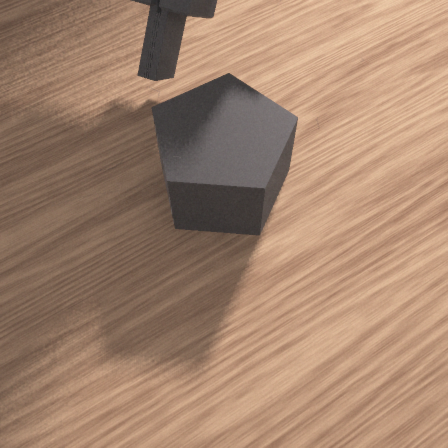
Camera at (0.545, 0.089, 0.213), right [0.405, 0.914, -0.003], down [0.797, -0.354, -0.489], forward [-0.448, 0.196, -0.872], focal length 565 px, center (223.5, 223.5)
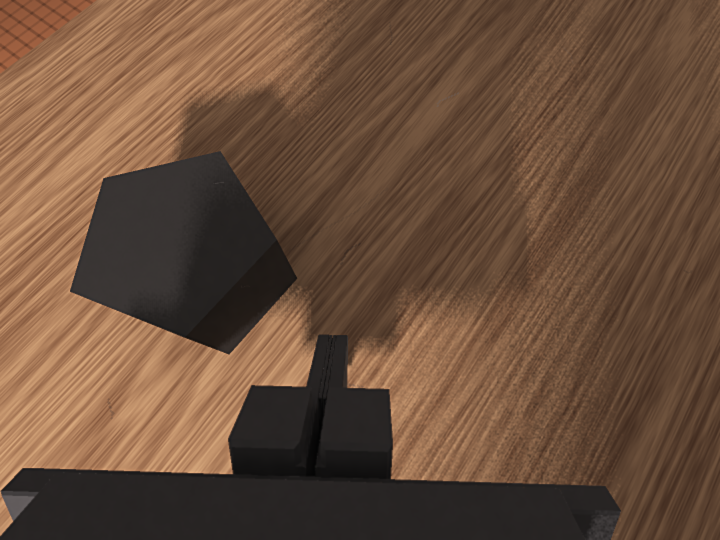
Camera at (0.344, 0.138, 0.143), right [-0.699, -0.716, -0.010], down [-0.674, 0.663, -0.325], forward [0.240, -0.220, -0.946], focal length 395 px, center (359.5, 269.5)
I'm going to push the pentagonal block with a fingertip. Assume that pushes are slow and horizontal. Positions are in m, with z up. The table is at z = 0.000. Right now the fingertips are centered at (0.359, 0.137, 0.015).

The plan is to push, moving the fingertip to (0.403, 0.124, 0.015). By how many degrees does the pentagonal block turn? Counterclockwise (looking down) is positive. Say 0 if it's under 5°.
18

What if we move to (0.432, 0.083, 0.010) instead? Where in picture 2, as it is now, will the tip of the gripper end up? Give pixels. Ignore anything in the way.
(306, 137)
